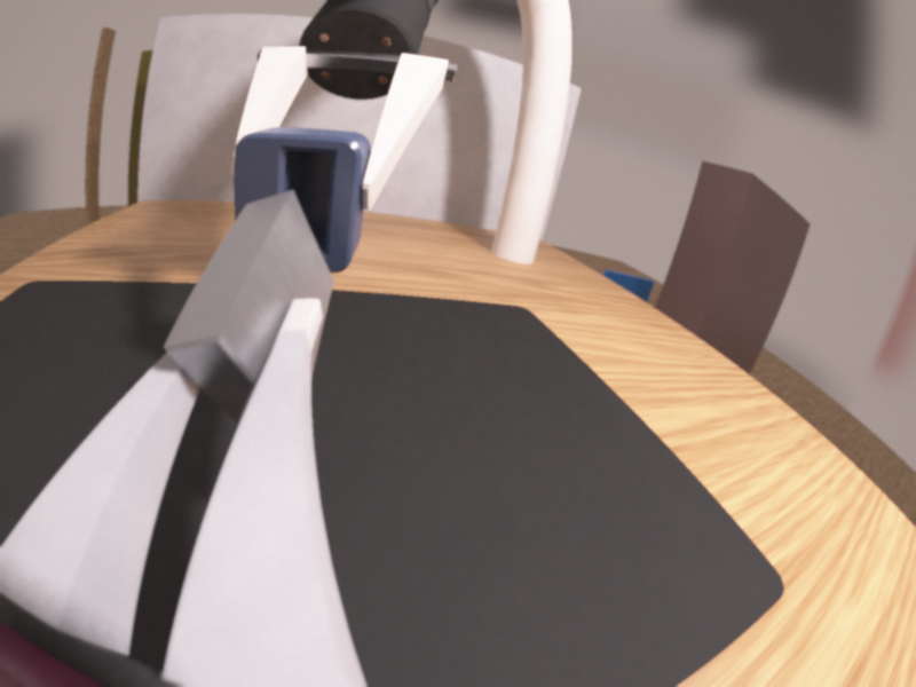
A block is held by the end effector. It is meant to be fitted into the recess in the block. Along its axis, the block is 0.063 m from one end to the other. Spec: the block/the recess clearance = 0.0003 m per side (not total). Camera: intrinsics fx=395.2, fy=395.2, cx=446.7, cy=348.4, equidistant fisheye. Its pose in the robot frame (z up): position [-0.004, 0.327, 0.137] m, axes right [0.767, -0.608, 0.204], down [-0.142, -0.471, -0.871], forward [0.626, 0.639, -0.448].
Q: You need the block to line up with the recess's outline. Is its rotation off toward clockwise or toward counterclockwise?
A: It's off toward counterclockwise.
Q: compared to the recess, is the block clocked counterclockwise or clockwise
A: counterclockwise
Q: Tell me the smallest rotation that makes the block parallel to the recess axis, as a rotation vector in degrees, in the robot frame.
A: [-11, 8, -3]
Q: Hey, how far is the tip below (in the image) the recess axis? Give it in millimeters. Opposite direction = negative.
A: +9.0
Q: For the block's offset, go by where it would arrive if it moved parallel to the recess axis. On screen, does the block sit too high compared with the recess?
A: No
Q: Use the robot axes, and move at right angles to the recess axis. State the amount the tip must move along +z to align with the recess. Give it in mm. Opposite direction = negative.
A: +8.6
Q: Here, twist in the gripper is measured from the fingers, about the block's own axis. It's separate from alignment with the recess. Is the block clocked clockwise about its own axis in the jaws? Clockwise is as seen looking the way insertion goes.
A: No
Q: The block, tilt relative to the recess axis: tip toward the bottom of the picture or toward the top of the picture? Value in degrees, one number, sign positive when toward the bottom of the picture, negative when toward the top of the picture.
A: -14
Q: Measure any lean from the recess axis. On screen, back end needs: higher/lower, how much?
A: Higher, 14°
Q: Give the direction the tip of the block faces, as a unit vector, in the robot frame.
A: [0.48, 0.79, 0.37]
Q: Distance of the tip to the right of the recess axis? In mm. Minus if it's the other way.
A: +0.2
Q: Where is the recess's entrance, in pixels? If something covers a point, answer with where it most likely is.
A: (304, 203)
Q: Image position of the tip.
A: (292, 242)
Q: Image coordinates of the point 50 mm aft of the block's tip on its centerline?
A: (248, 355)
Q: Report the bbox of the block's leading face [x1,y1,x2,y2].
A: [250, 191, 331, 286]
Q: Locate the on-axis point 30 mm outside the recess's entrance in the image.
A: (277, 228)
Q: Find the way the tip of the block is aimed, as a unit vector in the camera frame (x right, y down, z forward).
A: [-0.03, -0.77, 0.64]
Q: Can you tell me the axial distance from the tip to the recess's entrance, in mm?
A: 19.7 mm
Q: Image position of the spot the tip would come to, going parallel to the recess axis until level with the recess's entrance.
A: (307, 225)
